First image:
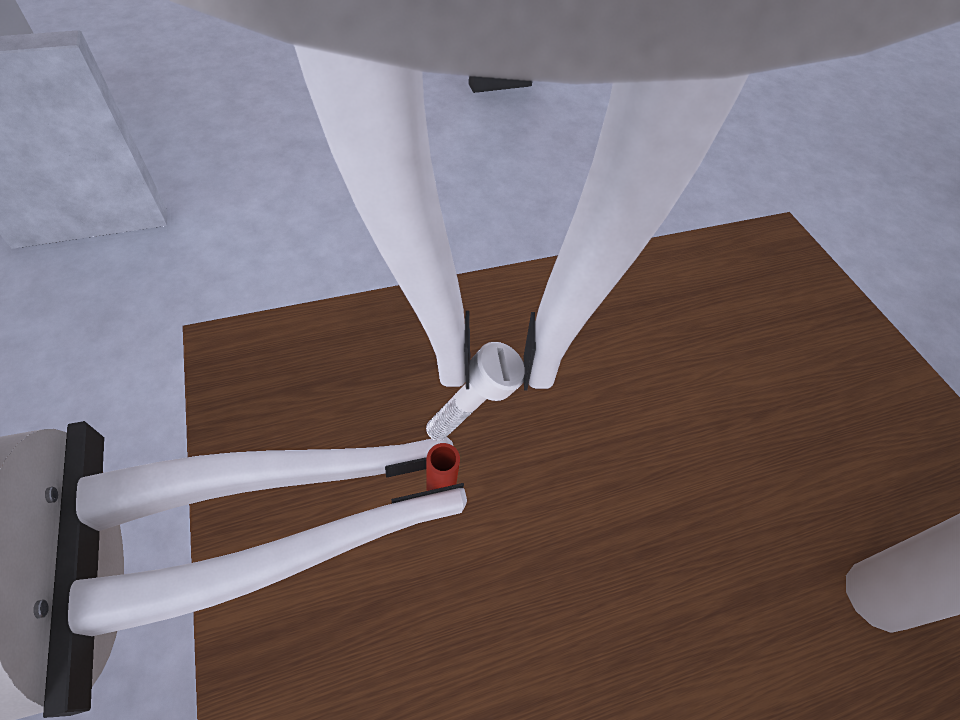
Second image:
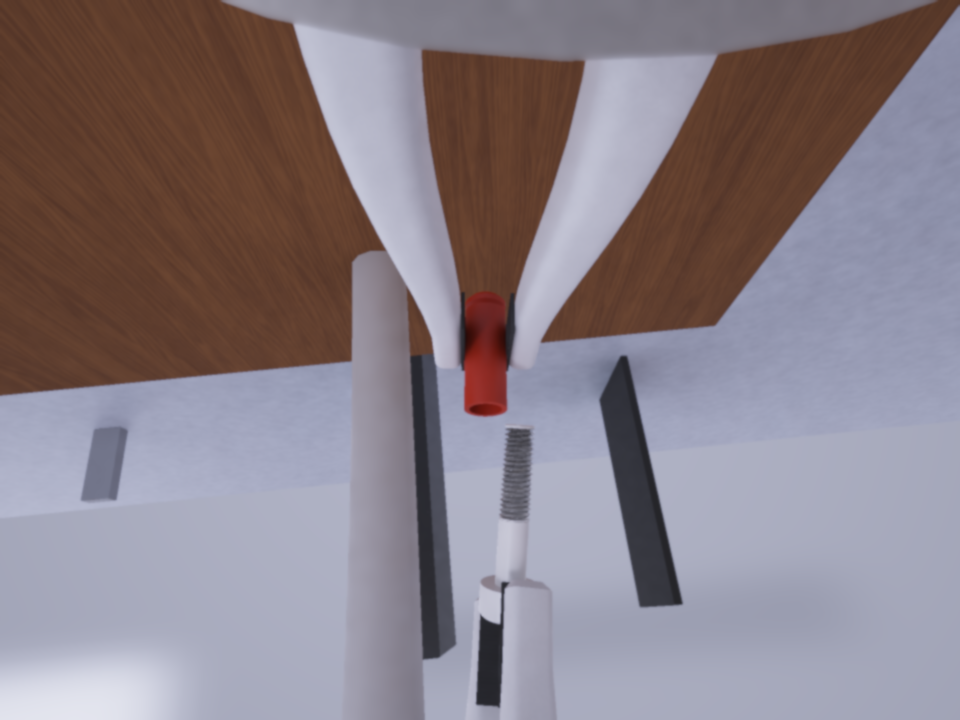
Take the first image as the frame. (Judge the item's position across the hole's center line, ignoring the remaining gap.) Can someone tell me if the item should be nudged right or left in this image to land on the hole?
It should be nudged right.

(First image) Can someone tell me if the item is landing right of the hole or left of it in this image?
It's landing left of it.

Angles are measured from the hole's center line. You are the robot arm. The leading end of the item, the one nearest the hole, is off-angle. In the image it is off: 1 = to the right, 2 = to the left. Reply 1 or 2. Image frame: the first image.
2

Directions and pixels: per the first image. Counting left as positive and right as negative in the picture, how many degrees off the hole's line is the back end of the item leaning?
-22°

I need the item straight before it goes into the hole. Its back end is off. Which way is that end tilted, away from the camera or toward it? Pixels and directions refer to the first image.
Away from the camera.

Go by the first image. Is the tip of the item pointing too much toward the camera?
Yes

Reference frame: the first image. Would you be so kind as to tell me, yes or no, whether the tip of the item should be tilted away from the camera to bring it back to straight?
Yes

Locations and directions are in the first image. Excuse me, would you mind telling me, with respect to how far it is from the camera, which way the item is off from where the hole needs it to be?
Too far from the camera

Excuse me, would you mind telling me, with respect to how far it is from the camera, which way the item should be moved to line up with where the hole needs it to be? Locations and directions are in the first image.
Nearer the camera

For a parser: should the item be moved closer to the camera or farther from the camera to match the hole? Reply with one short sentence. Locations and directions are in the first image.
It should be moved closer to the camera.
